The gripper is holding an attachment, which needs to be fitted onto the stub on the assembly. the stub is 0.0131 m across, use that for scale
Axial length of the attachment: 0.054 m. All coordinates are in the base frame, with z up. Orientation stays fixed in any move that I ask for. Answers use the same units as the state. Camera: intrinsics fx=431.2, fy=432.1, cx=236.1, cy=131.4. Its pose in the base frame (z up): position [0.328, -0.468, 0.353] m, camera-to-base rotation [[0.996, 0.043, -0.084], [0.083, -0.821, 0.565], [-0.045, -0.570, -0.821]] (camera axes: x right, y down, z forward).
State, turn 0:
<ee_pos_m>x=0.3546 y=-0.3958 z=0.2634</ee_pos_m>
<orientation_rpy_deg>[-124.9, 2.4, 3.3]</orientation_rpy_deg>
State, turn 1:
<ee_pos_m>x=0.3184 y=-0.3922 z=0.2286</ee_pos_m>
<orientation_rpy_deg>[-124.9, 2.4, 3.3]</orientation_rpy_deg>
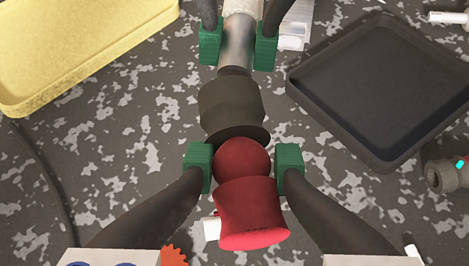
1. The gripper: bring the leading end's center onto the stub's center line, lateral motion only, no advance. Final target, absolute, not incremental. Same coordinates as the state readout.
x=0.3198 y=-0.3923 z=0.2297

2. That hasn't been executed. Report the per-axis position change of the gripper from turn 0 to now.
x=-0.0362 y=0.0036 z=-0.0348
